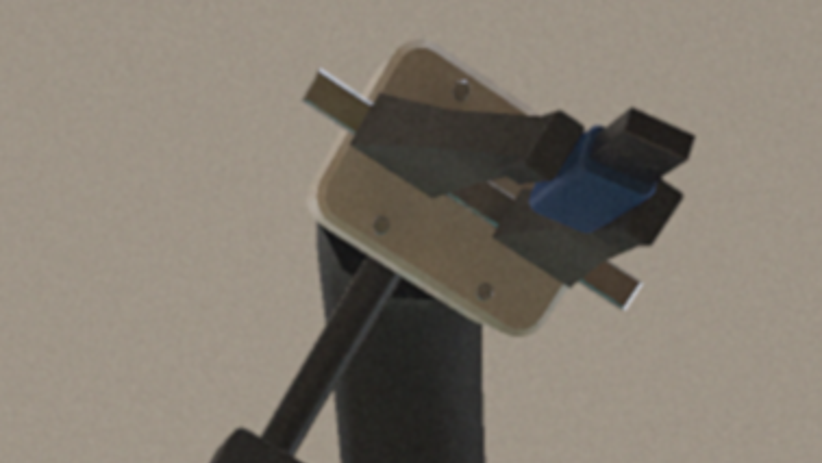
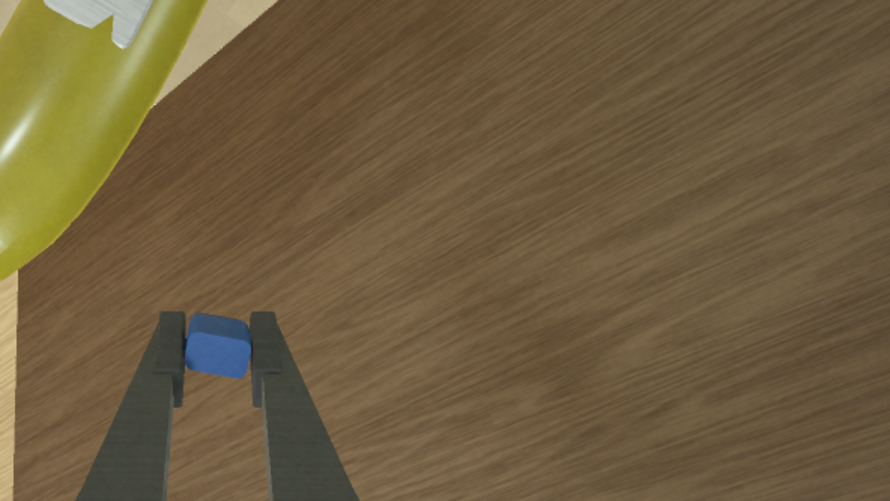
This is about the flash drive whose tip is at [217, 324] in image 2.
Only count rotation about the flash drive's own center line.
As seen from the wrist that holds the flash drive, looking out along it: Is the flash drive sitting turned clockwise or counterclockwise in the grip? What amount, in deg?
clockwise, 10.5°
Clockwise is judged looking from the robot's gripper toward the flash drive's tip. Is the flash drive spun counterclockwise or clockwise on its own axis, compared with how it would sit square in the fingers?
clockwise
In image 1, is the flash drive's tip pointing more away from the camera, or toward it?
toward
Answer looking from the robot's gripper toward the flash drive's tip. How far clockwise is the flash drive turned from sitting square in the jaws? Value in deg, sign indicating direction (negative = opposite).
10.5
